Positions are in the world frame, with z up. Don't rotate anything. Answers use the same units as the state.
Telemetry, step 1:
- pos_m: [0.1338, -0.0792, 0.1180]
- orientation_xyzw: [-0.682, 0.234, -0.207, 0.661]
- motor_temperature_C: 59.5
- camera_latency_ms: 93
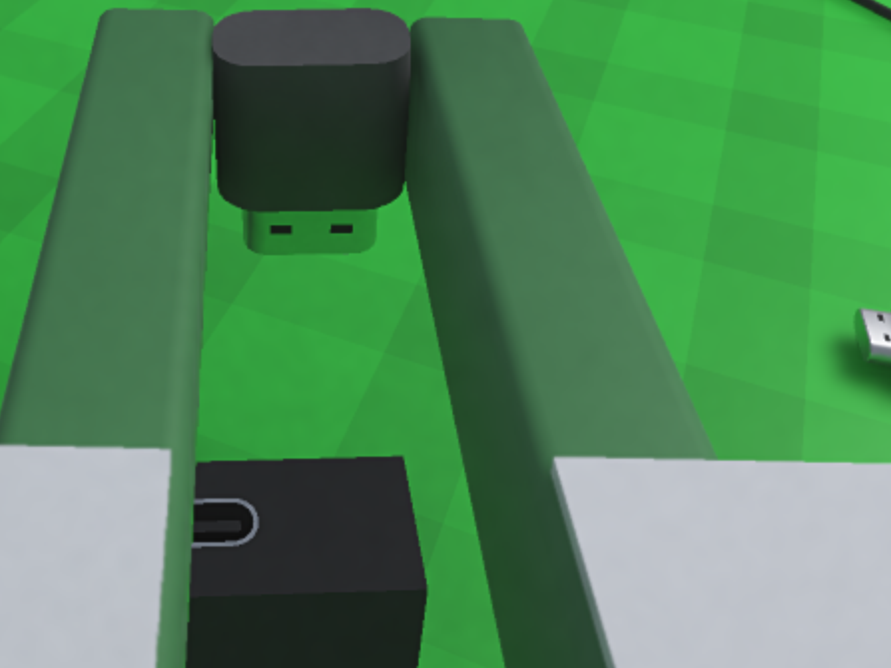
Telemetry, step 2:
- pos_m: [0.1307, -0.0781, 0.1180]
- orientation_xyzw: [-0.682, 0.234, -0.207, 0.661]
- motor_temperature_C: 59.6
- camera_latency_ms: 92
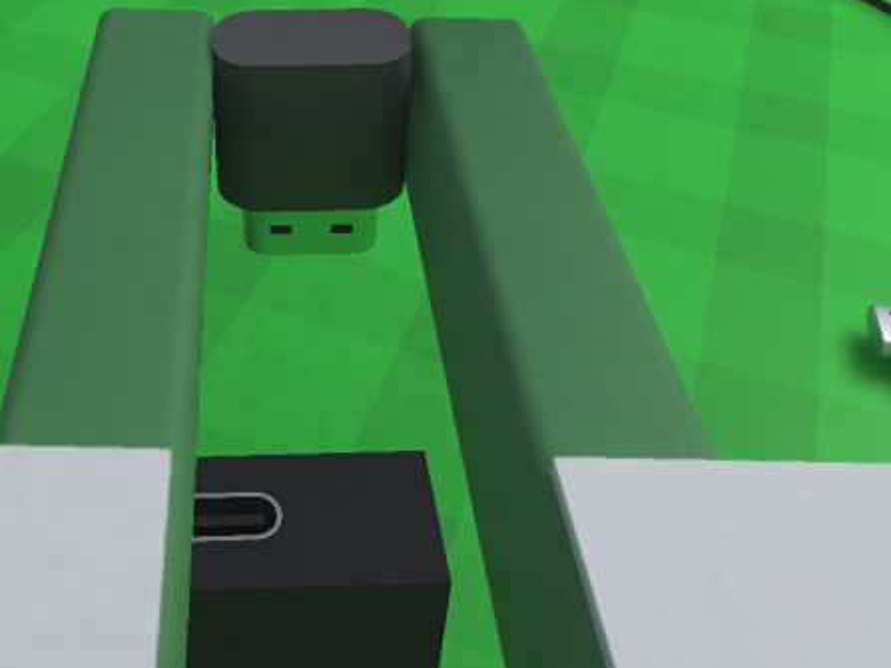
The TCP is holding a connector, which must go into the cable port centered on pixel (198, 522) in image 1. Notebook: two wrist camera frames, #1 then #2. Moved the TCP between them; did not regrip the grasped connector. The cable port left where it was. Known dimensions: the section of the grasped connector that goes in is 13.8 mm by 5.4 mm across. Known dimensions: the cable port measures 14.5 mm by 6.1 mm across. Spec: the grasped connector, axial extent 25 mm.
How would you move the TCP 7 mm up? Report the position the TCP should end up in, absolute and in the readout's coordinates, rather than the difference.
[0.1307, -0.0781, 0.1250]
